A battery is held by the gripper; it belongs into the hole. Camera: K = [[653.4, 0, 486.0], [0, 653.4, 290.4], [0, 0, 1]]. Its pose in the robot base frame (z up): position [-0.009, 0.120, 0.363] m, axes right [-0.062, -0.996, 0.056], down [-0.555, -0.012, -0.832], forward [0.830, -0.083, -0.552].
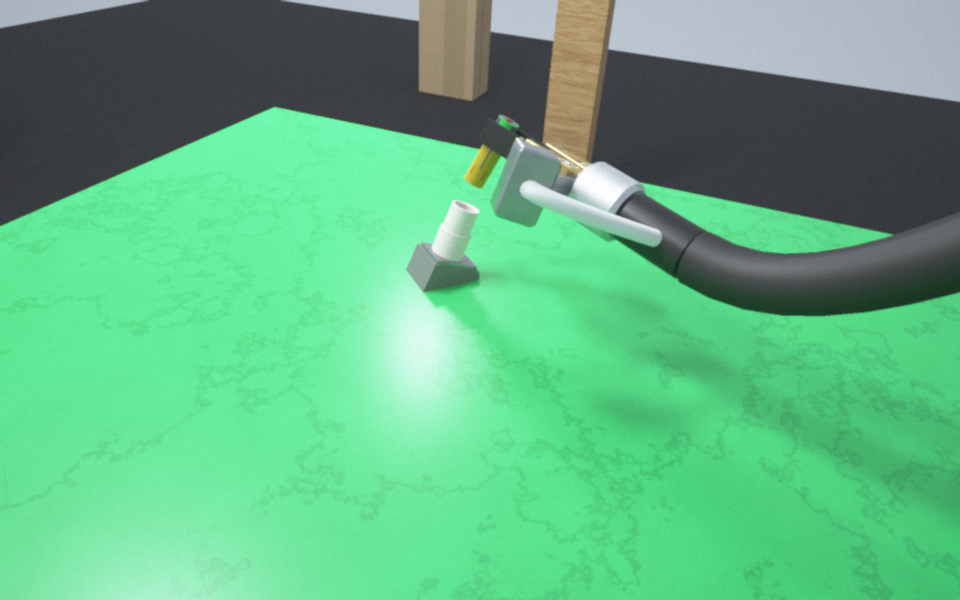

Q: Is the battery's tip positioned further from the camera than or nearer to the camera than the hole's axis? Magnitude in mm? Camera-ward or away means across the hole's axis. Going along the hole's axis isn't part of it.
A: Unclear from this view: probably between 10 mm nearer and 6 mm further. A closer look or another angle would help.
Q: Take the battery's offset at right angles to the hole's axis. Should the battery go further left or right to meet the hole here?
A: right
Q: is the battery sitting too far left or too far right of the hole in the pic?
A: too far left
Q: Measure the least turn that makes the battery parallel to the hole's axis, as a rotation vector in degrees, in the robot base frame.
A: [-6, 6, 3]
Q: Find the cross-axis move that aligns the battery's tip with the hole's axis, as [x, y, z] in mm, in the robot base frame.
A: [-4.4, -1.6, 0.1]
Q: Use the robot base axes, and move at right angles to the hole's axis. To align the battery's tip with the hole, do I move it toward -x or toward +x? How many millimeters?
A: Hard to tell from this view: somewhere between 11 mm -x and 2 mm +x. I'd look again from closer, or from another side.
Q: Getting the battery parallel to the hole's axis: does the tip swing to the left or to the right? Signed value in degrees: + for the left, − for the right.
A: -7
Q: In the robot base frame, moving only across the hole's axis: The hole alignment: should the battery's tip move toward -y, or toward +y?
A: -y
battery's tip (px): (473, 182)
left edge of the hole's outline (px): (455, 202)
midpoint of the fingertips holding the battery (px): (492, 131)
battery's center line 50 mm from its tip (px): (498, 139)
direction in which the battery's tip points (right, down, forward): [-0.49, 0.76, 0.43]
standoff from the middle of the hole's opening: 24 mm
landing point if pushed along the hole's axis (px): (464, 204)
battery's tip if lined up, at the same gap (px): (475, 184)
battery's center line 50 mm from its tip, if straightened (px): (493, 135)
